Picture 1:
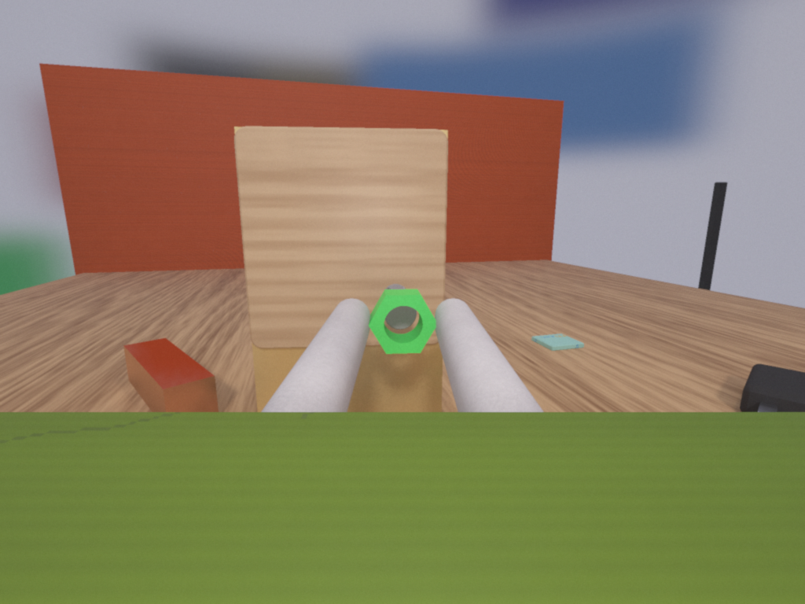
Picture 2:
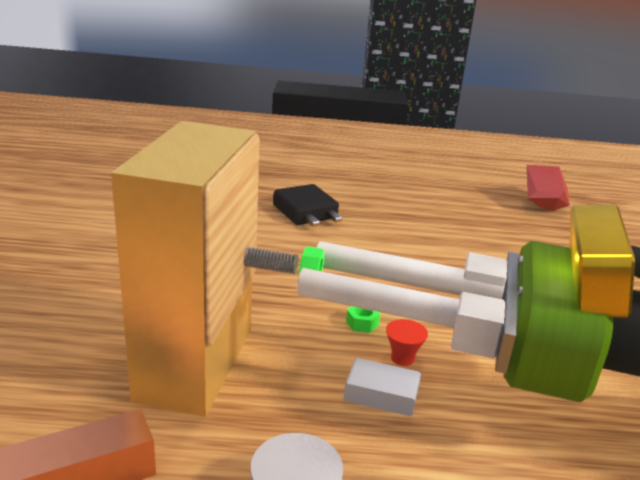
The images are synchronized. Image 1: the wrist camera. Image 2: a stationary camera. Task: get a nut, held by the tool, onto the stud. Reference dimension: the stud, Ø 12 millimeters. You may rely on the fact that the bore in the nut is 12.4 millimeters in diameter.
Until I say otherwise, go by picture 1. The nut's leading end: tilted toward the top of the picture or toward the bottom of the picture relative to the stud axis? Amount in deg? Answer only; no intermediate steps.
0°
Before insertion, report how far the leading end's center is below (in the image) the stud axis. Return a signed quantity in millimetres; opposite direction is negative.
0
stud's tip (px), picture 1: (400, 314)
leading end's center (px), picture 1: (401, 316)
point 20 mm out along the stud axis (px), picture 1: (405, 329)
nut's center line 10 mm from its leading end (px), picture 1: (403, 324)
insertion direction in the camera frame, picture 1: [-0.07, -0.21, 0.97]
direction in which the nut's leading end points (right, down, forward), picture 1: [-0.08, -0.22, 0.97]
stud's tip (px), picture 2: (296, 264)
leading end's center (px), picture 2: (302, 265)
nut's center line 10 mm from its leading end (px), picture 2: (320, 268)
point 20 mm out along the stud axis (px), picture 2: (331, 270)
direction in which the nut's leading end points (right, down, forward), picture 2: [-0.98, -0.16, 0.12]
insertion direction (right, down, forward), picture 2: [-0.98, -0.15, 0.12]
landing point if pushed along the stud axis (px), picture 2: (296, 264)
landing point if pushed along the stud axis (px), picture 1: (400, 314)
